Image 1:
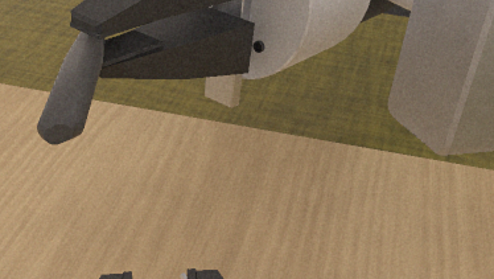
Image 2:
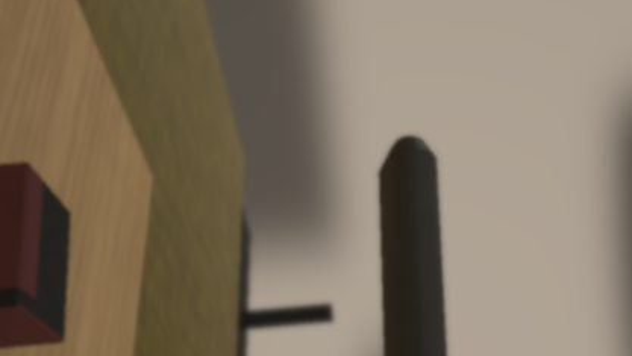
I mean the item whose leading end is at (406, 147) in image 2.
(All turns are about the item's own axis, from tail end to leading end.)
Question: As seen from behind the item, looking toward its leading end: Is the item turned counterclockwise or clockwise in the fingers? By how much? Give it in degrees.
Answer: 26° clockwise
